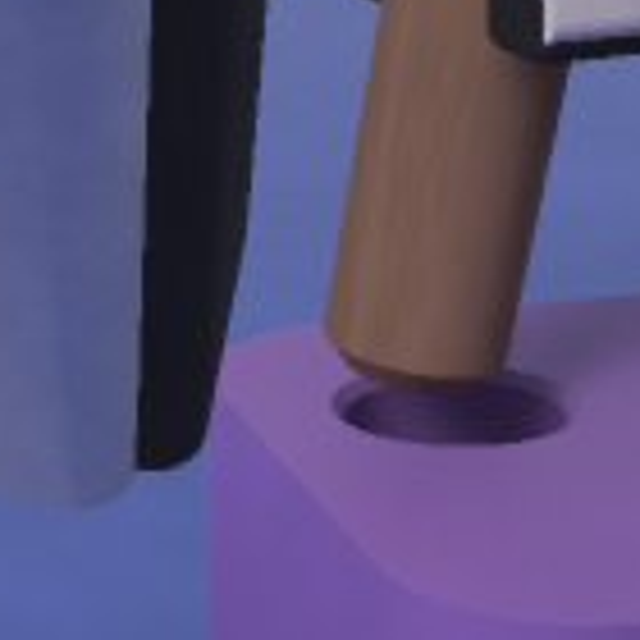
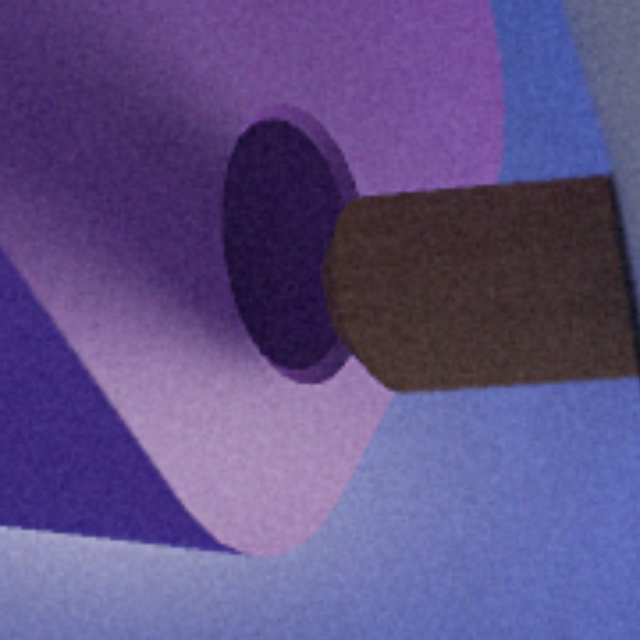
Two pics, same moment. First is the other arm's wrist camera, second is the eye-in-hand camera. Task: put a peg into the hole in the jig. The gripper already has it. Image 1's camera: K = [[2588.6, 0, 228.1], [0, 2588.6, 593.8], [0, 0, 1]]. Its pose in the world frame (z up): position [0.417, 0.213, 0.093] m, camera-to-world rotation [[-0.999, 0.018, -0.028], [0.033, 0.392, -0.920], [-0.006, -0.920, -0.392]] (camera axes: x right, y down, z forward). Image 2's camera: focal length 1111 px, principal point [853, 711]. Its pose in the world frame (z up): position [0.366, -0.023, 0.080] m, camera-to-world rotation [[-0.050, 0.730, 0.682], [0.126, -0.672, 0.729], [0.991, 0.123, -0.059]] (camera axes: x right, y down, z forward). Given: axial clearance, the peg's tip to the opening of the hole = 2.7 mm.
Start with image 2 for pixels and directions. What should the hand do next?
Tilt the peg's rear end 9° down in the image, pivoting on its leading end. Move the peg 2.8 mm up in the image and 1.9 mm closer to the camera. Then guide it straight in.
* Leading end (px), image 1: [409, 369]
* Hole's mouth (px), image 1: [456, 404]
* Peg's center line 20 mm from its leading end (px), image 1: [466, 80]
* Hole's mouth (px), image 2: [304, 250]
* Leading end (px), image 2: [360, 300]
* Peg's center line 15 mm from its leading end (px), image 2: [570, 283]
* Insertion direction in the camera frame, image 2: [-0.99, -0.12, 0.06]
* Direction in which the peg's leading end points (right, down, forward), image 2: [-0.99, 0.02, 0.13]
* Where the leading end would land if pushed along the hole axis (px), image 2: [322, 296]
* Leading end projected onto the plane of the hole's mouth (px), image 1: [408, 407]
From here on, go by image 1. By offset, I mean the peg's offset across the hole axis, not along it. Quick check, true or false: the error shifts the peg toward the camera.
True
